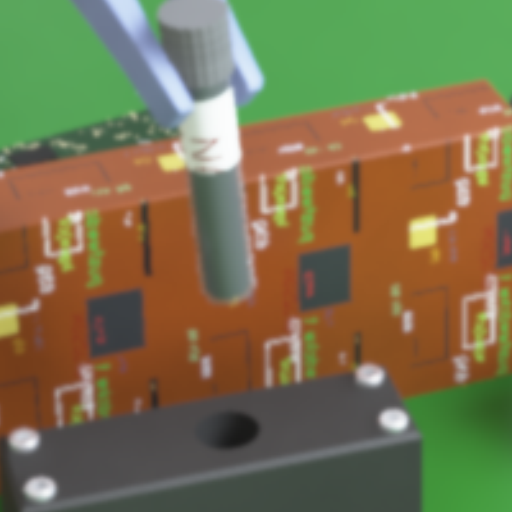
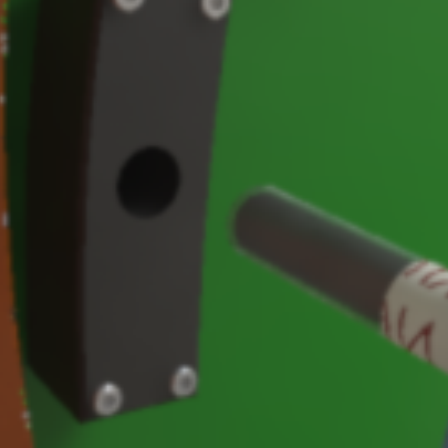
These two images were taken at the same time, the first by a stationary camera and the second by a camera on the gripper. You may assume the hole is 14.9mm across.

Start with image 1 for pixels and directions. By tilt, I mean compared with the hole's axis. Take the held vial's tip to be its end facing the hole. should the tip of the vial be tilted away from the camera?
no
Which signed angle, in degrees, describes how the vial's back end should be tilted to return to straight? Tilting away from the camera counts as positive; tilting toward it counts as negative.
+4°
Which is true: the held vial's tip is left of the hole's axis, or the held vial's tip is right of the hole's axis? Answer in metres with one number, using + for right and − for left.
0.0014
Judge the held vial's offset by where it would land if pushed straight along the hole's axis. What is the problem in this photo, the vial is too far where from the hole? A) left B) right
B
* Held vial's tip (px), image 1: x=228, y=290
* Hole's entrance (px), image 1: x=227, y=430
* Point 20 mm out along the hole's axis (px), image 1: x=224, y=357
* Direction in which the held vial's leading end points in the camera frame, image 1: [0.03, 0.85, 0.53]
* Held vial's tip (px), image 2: x=252, y=218
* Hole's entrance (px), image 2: x=149, y=182
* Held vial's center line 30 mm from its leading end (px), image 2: x=379, y=285
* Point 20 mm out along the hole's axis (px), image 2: x=197, y=203
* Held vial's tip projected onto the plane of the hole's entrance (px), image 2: x=149, y=175
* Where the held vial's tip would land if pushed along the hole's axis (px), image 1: x=233, y=429
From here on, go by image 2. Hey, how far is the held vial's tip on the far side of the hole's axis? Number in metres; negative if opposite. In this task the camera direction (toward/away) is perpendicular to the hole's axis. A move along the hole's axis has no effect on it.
-0.0005
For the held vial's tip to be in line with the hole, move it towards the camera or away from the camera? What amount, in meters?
Away, 0.0005 m
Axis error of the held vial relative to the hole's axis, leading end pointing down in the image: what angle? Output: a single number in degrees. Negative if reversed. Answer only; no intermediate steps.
-3
